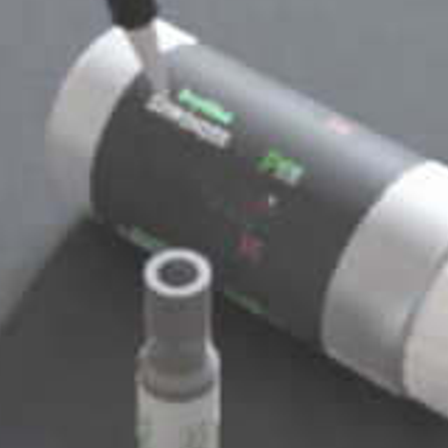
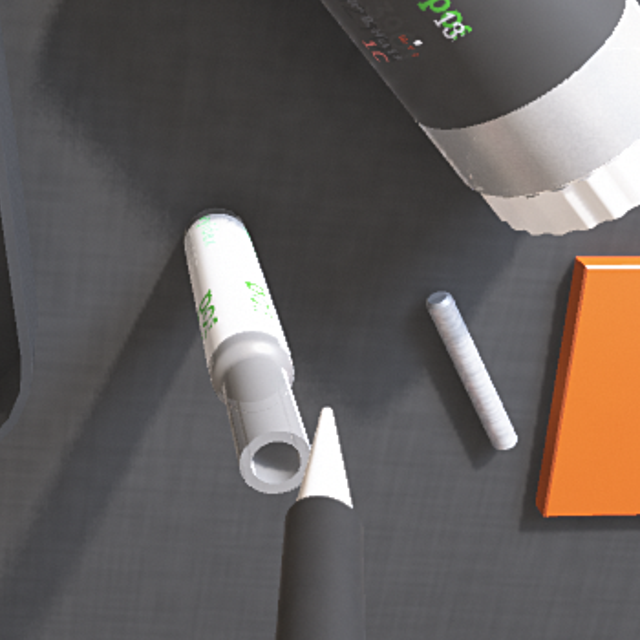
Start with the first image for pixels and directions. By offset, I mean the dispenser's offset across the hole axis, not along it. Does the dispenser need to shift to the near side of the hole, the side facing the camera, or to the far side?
near
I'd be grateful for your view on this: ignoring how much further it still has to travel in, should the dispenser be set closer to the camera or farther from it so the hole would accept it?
closer
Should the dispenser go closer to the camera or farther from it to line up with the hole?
Closer
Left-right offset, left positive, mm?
2.4 mm
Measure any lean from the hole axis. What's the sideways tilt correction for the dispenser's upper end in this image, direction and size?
Right, 13.8°
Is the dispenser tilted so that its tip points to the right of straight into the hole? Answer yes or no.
yes
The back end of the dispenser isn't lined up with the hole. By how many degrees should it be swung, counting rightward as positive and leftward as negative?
+13.8°
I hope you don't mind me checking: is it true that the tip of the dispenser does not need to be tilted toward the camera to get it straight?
No
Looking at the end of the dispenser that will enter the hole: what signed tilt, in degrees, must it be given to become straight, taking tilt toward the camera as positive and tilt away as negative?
2.9°
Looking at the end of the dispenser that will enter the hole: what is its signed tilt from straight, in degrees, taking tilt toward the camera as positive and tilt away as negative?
-2.9°
